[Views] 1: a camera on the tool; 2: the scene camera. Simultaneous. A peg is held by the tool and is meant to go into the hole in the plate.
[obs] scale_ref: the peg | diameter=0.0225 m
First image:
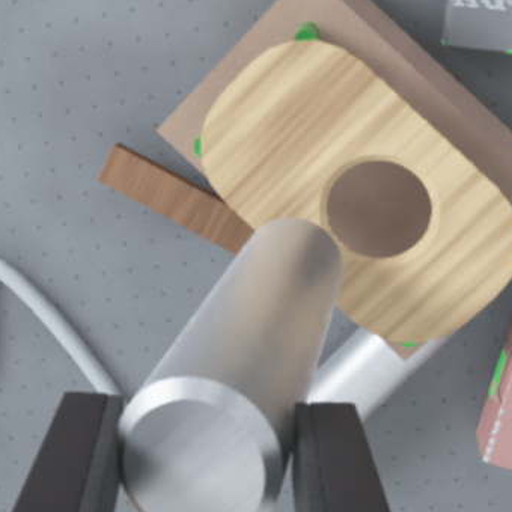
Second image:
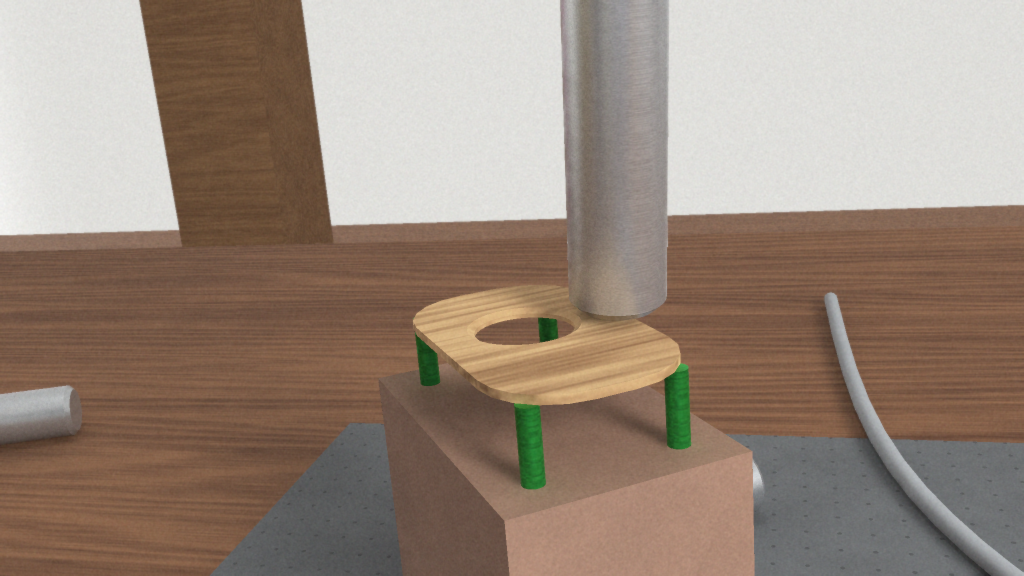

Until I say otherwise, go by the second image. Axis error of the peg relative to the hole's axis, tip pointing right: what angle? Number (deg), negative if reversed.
-2

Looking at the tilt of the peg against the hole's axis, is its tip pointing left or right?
Left

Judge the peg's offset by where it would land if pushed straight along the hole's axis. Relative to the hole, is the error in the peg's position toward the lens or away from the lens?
Away from the lens

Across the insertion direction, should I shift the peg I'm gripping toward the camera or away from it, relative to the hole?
I should shift it toward the camera.

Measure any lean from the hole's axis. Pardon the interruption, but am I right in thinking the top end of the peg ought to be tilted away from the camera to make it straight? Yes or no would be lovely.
Yes

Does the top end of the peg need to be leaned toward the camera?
No
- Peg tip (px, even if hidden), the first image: (293, 264)
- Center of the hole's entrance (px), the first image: (378, 212)
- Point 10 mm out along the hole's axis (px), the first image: (380, 227)
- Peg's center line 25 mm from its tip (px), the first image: (275, 300)
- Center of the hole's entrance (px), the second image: (524, 325)
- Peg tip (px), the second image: (617, 303)
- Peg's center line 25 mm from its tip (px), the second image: (616, 200)
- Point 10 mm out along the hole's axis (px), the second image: (520, 283)
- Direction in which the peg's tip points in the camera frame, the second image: [0.05, 0.92, 0.39]
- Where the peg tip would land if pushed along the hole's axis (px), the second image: (618, 313)
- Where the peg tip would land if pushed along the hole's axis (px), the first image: (294, 260)

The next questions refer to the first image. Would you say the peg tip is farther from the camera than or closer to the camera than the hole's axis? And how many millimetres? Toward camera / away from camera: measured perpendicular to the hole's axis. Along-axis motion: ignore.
13 mm farther

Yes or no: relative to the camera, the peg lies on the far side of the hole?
Yes
